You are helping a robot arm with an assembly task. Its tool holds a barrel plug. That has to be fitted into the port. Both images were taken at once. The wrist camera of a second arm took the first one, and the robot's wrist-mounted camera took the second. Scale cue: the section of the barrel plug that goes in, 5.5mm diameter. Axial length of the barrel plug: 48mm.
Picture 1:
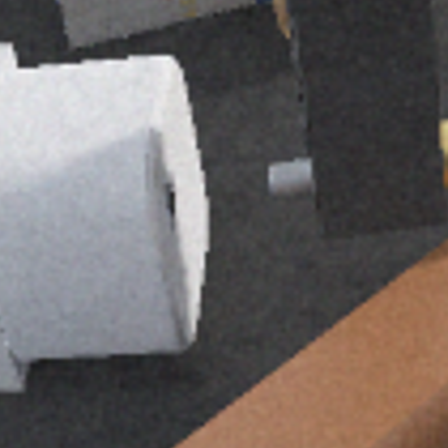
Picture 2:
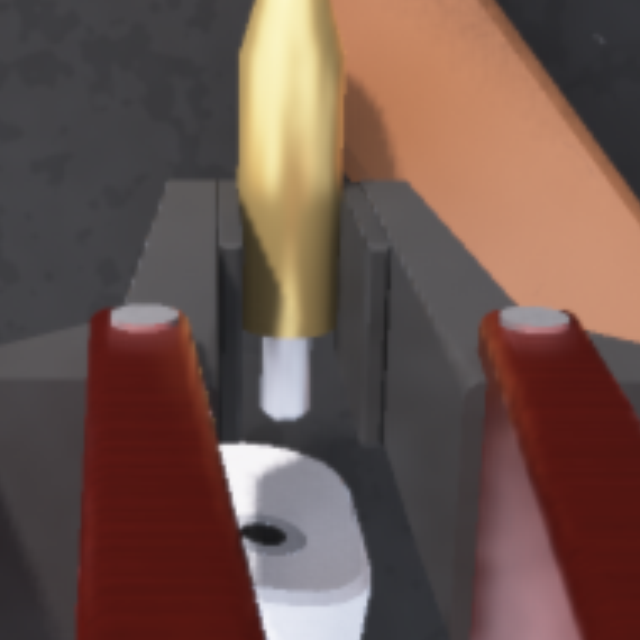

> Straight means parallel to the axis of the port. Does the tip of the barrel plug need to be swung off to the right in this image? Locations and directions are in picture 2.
No.
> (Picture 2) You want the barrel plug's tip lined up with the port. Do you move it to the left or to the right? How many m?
0.0002 m left
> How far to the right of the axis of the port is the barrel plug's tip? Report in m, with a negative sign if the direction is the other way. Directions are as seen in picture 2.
+0.0002
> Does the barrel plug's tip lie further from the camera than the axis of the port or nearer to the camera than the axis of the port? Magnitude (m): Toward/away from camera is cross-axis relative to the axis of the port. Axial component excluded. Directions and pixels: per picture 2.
0.0022 m nearer
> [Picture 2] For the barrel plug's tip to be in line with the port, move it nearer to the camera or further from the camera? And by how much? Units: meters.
0.0022 m further
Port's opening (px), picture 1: (171, 200)
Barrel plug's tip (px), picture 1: (269, 181)
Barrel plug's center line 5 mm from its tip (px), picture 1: (299, 177)
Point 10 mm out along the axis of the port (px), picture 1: (231, 195)
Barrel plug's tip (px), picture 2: (285, 413)
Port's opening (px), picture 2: (263, 534)
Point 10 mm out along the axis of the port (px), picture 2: (276, 458)
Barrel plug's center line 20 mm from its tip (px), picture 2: (288, 245)
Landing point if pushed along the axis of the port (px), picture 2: (263, 543)
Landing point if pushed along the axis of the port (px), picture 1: (169, 189)
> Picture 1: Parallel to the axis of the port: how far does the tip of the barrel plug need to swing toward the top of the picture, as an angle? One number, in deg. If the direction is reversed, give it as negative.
+5
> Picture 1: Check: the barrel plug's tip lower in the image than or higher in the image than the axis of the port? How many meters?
0.0019 m higher
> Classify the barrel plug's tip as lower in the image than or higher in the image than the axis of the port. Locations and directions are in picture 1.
Higher
